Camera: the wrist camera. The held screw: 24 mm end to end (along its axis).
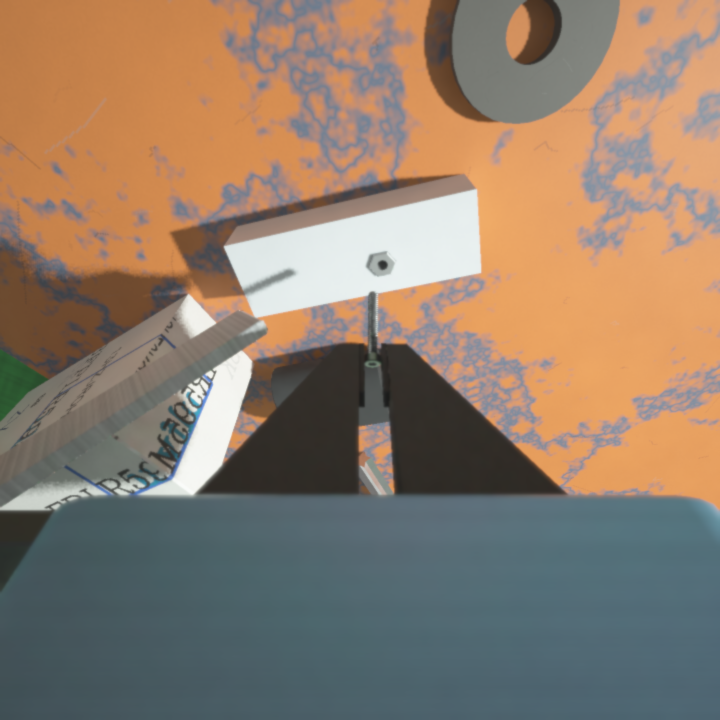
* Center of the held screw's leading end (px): (373, 293)
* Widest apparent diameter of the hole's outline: 11 px
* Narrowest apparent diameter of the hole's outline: 10 px
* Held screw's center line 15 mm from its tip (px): (372, 336)
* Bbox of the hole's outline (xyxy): [377, 260, 387, 270]
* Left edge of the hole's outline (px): (377, 265)
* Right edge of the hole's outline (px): (387, 264)
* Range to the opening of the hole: 14.6 cm
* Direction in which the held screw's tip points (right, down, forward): [0.02, -0.90, 0.44]
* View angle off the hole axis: 25°
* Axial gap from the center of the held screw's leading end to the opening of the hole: 19.4 mm
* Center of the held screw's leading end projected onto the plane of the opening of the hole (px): (371, 266)

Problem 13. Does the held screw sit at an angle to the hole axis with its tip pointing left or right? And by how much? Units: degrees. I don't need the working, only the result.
4° right

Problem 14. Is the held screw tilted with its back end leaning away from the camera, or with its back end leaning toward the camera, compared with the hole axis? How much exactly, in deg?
26° away

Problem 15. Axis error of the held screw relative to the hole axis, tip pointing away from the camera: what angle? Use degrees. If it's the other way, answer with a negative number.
-26
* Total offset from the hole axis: 3.7 mm
